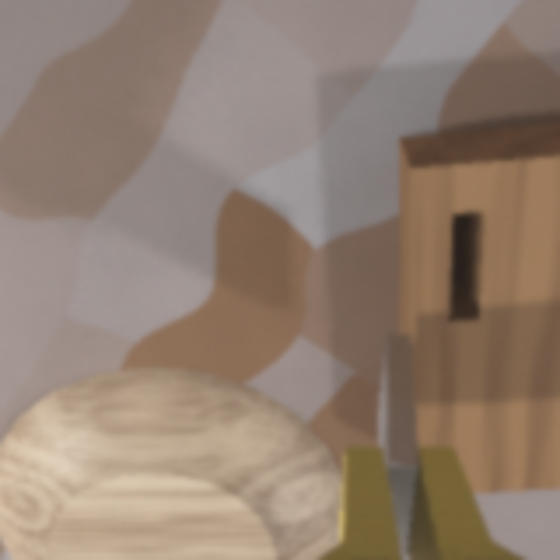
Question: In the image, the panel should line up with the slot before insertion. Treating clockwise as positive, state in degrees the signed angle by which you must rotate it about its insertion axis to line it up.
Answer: -5°
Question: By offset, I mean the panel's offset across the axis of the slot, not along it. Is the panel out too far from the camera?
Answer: Yes
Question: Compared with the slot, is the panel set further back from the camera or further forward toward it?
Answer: Further back
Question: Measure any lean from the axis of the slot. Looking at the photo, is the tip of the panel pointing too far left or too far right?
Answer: It's pointing too far right.
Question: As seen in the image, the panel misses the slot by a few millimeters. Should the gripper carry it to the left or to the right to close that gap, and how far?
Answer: To the right, 20.7 mm
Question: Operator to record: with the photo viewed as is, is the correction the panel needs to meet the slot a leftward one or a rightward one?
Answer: Rightward
